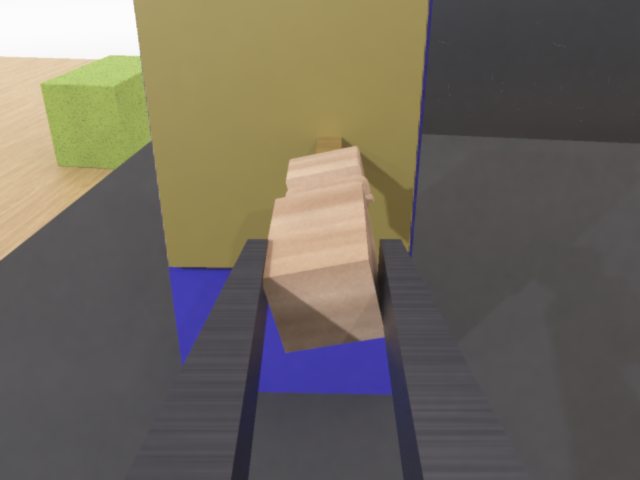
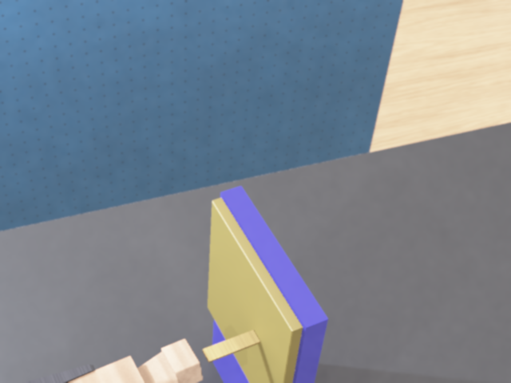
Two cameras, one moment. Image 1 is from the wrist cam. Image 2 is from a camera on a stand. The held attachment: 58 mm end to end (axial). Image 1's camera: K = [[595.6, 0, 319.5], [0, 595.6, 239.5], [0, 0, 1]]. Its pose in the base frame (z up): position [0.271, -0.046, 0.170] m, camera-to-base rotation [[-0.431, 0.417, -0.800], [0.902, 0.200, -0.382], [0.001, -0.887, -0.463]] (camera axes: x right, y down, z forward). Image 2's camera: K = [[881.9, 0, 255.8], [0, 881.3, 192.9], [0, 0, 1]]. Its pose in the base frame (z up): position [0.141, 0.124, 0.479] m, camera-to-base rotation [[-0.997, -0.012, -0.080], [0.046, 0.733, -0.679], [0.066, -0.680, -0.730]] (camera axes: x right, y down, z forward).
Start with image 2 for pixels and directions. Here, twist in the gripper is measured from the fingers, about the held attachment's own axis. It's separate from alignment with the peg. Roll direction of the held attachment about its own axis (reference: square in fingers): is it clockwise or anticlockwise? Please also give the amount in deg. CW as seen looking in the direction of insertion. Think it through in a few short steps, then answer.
Across its leading end, its midline runs from (186, 346) to (201, 371)
Square in the fingers, that would run from (186, 344) to (201, 374)
So it's rolled about 13° anticlockwise
So: 13 degrees anticlockwise
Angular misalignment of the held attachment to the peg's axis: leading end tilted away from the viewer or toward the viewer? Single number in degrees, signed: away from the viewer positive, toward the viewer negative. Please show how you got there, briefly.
If it were straight, the held attachment would be seen about 77° from end-on
It's seen about 80° from end-on
Its tail end leans 80 - 77 = 3° away from the viewer, so its leading end points toward the viewer
So: -3
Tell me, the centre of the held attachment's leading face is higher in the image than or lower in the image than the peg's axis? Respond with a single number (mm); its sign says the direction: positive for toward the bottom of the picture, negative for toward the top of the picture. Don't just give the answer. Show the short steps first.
Leading end at (193, 359), peg at (205, 356)
Gap along the axis ≈ 6.1 mm
Pushed straight on, it lands at (205, 354)
Its miss has a component of 1.4 px toward the top of the picture
Scale that way ≈ 2.09 px/mm
Offset = 1.4 / 2.09 = 0.7 mm
So: -0.7
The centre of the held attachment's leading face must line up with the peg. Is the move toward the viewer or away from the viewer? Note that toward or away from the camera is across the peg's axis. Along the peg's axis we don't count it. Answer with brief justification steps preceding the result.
Image 2: leading end at (193, 359), peg at (205, 356)
Image 1: leading end at (328, 173), peg at (328, 170)
Let g be the gap along the axis, d the offset away from image 2's camera, and s the offset downward in image 2
s ≈ -0.7 mm
In image 2 it looks 5.6 mm out along the axis: 0.97 g + 0.24 d = 5.6
In image 1 it looks 0.8 mm out along the axis: 0.36 g + 0.83 d + 0.44 s = 0.8
Solving: g = 6.1 mm, d = -1.3 mm
So: Away
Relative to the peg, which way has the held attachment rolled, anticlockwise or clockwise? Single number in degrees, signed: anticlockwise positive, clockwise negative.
13
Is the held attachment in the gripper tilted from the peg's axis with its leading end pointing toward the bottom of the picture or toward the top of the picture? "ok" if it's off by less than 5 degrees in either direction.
ok
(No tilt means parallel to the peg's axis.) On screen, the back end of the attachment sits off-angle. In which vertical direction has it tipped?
Down
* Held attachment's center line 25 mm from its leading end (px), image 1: (327, 219)
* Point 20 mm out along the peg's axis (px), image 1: (327, 199)
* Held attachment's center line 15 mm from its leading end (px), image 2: (165, 371)
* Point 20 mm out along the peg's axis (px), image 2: (167, 370)
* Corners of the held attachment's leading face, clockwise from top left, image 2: (184, 337), (199, 362), (203, 380), (188, 355)
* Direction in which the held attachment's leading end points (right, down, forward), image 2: [0.89, -0.33, 0.31]
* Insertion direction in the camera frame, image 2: [0.89, -0.29, 0.35]
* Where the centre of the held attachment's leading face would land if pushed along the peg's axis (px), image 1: (328, 165)
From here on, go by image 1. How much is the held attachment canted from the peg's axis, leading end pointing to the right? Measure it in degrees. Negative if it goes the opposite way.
0
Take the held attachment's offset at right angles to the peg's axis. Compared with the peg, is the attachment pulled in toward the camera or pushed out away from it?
Pulled in
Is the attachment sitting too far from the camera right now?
No
